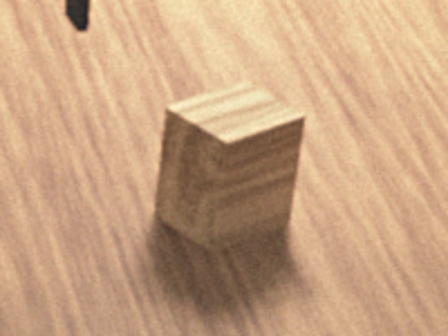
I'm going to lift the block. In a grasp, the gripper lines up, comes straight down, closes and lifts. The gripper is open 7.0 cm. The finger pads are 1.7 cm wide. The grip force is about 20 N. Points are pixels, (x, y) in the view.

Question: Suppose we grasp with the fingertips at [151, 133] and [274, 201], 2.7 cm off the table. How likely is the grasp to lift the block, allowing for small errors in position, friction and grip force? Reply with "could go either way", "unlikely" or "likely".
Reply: likely
